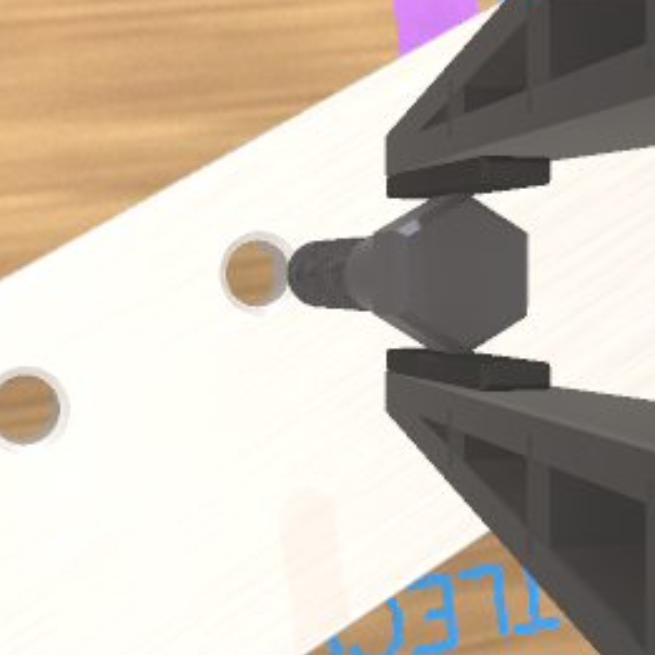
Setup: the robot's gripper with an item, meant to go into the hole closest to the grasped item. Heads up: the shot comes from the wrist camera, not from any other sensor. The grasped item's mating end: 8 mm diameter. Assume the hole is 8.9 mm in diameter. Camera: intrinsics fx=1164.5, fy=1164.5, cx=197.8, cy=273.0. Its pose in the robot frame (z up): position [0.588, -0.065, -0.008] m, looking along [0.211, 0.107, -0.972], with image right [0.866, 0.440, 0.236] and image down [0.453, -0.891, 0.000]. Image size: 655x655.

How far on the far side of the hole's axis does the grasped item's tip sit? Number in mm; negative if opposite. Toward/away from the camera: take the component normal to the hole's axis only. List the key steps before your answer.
Leading end at (317, 273), hole at (260, 273)
Gap along the axis ≈ 17.7 mm
Pushed straight in, it lands at (272, 273)
Its miss has a component of 11.8 px to the far side
Scale that way ≈ 7.27 px/mm
Offset = 11.8 / 7.27 = 1.6 mm
Answer: 1.6

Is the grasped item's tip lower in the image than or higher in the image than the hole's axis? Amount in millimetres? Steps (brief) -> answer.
Leading end at (317, 273), hole at (260, 273)
Gap along the axis ≈ 17.7 mm
Pushed straight in, it lands at (272, 273)
Its miss has a component of 0.3 px toward the bottom of the picture
Scale that way ≈ 7.59 px/mm
Offset = 0.3 / 7.59 = 0.0 mm
Answer: 0.0 mm

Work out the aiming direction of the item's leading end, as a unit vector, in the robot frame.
[0.00, 0.00, -1.00]

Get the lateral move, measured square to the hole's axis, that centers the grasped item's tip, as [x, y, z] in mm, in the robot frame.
[-1.5, -0.7, 0.0]

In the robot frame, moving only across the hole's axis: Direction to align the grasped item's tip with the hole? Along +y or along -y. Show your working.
Move toward the bottom of the picture ≈ 0.0 mm, along [0.45, -0.89, 0.00]
Move to the far side ≈ -1.6 mm, along [0.89, 0.45, 0.00]
y: 0.0 × -0.89 + -1.6 × 0.45 = -0.7 mm
Answer: -y

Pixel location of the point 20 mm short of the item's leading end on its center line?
(384, 273)

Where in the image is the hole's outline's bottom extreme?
(260, 307)

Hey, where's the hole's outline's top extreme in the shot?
(260, 239)

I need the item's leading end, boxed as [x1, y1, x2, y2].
[286, 241, 348, 306]

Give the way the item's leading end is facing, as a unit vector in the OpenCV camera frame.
[-0.24, 0.00, 0.97]

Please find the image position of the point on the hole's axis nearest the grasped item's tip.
(304, 273)
